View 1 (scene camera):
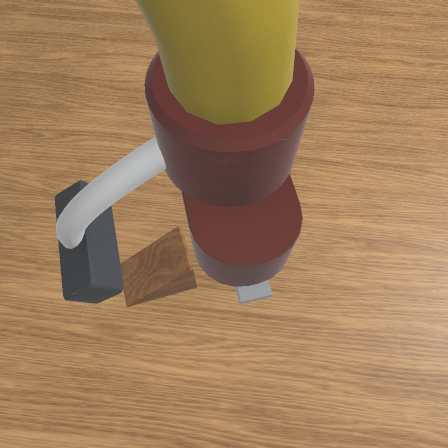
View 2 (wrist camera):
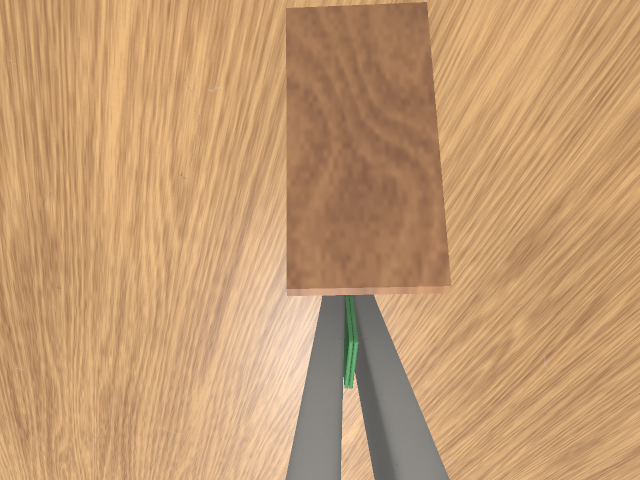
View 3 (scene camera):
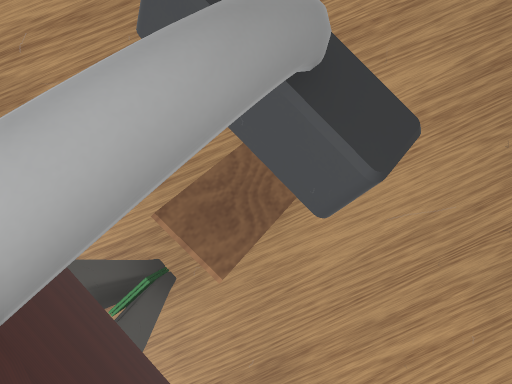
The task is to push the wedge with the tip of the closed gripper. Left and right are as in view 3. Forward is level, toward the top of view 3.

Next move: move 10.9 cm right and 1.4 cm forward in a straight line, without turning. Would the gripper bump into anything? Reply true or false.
true
